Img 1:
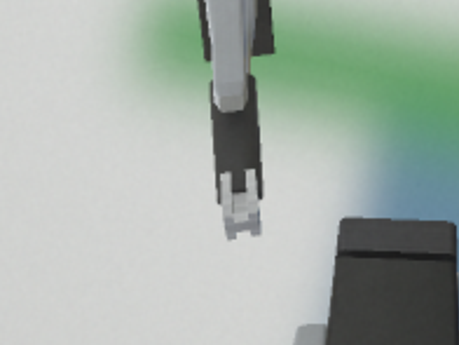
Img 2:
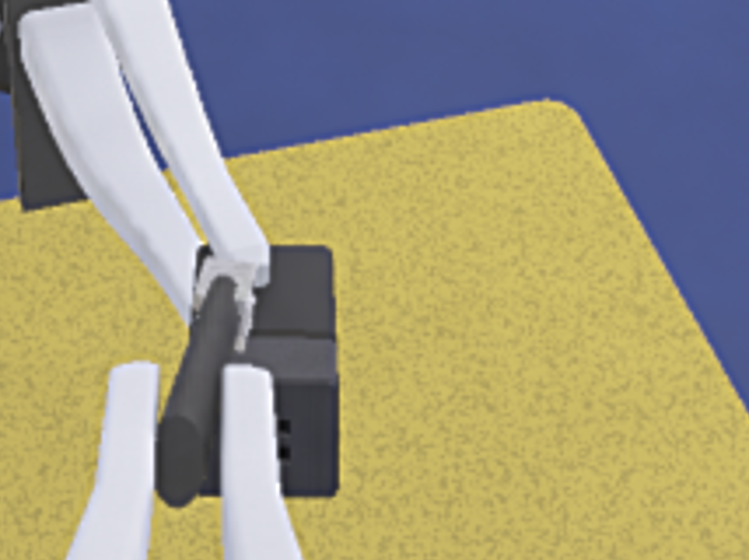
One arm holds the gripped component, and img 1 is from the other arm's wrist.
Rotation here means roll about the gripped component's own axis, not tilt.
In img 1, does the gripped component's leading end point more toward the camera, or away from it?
Toward
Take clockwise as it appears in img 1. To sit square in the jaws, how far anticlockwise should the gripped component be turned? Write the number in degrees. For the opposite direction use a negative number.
-1.1
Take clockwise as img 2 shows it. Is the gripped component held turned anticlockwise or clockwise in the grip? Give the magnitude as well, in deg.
Clockwise, 1.1°
